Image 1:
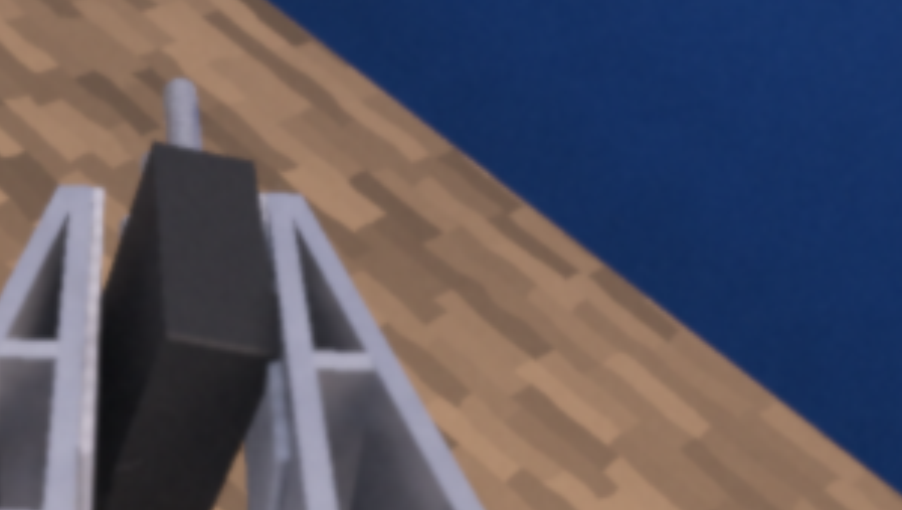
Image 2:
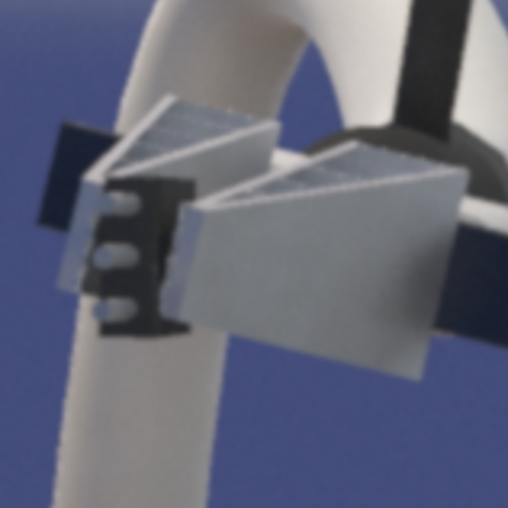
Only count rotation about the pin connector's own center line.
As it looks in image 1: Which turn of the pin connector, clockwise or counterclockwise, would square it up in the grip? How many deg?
Counterclockwise, 13 deg
